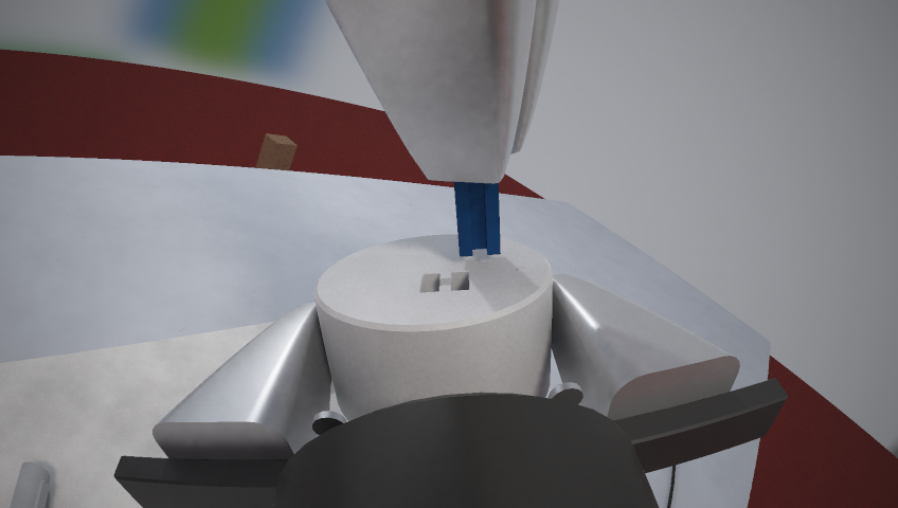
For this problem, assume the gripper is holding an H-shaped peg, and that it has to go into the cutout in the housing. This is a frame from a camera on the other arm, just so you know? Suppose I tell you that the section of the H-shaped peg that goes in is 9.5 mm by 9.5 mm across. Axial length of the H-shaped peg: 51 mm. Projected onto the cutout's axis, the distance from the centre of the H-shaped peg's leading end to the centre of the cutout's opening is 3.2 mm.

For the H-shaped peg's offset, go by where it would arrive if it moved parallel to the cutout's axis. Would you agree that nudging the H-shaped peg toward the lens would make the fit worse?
No
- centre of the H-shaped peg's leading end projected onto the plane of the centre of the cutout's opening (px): (479, 258)
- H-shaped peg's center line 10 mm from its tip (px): (477, 208)
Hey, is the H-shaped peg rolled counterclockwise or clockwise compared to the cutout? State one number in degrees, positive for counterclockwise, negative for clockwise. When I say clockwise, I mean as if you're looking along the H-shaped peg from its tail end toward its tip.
0
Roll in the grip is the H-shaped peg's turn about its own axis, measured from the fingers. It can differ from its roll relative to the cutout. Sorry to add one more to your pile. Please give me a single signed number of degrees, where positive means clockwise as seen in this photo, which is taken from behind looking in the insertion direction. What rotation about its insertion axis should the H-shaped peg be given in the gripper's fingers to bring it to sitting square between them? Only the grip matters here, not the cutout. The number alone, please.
19
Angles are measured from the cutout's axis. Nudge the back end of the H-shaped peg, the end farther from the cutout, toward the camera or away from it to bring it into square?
Away from it
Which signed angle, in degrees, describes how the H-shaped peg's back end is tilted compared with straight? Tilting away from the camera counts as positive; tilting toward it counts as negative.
-10°
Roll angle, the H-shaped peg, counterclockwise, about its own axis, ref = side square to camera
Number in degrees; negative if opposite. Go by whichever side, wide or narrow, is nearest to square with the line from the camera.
+2
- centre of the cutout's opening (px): (445, 281)
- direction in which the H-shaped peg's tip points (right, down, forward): [0.08, 0.87, 0.49]
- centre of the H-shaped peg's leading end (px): (479, 246)
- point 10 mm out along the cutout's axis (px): (441, 237)
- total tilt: 10 degrees
